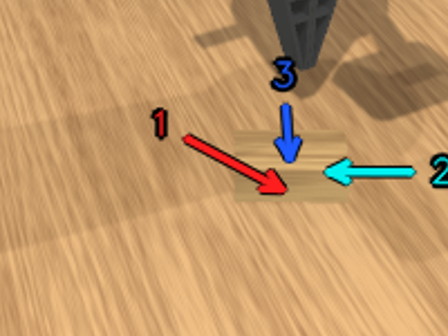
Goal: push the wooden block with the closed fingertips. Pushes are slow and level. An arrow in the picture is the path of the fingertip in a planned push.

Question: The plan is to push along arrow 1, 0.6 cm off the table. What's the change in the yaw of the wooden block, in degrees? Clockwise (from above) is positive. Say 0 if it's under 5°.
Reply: -31
